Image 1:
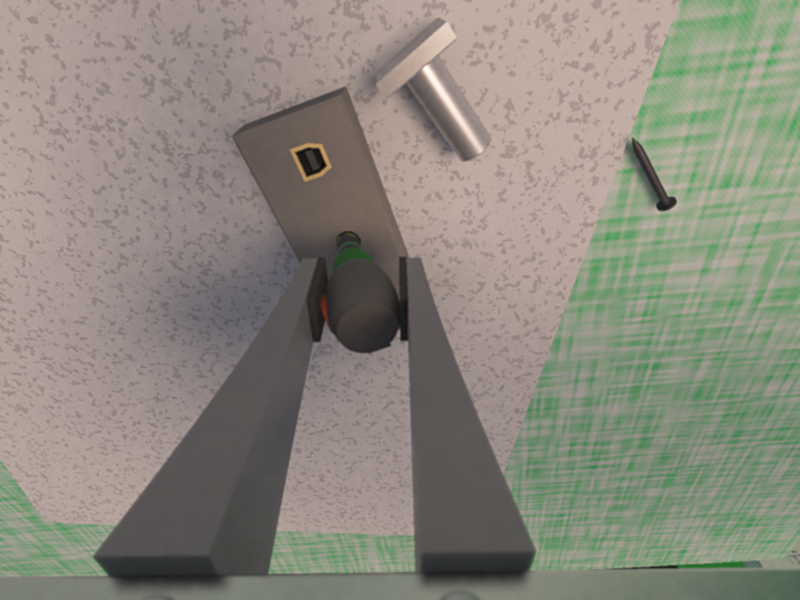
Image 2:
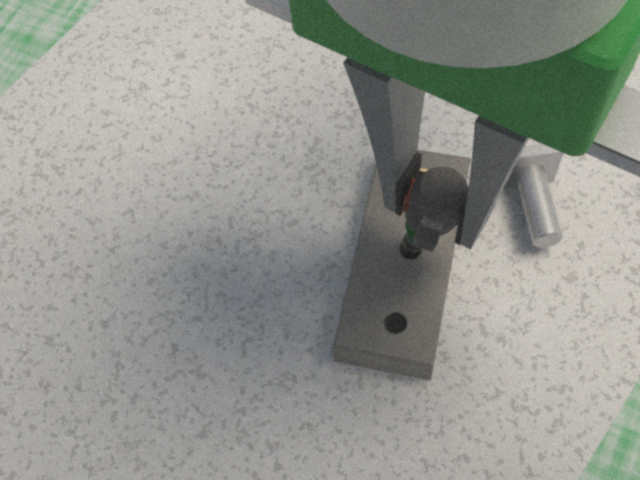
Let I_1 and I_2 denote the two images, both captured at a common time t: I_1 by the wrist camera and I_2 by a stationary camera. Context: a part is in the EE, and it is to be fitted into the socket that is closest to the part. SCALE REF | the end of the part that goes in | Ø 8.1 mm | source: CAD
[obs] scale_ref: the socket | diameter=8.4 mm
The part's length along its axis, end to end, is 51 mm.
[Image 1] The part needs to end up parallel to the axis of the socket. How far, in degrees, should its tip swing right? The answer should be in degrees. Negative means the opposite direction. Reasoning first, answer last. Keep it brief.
Tip at (347, 242)
50 mm back along its center line: (367, 328)
If it were straight, that would be at (330, 332)
The difference has a component of 35.5 px right
At about 3.84 px/mm, that's 35.5 / 3.84 = 9.2 mm
Its back end leans asin(9.2 / 50) = 11° that way, so its tip points left
So: 11
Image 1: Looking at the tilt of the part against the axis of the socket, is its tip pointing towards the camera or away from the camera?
Away
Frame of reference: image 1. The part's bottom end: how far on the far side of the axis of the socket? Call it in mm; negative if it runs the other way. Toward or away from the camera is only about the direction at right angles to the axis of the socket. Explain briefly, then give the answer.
Image 1: tip at (347, 242), socket at (348, 242)
Image 2: tip at (412, 243), socket at (410, 249)
Let g be the gap along the axis, d the offset away from image 1's camera, and s the offset to the right in image 1
s ≈ -0.3 mm
In image 1 it looks 0.2 mm out along the axis: 0.47 g + 0.88 d = 0.2
In image 2 it looks 2.4 mm out along the axis: 0.44 g - 0.71 d - 0.55 s = 2.4
Solving: g = 2.9 mm, d = -1.3 mm
So: -1.3
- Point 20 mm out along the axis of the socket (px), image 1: (343, 271)
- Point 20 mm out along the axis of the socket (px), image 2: (412, 225)
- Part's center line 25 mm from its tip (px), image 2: (427, 218)
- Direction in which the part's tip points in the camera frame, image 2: [-0.12, 0.36, 0.93]
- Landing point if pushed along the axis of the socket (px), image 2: (412, 246)
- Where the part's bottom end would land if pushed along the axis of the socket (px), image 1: (348, 239)
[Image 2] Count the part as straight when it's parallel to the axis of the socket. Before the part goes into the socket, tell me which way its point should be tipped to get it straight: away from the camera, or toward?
Toward
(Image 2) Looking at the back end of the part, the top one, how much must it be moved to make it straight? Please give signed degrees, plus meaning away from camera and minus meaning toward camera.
+4°
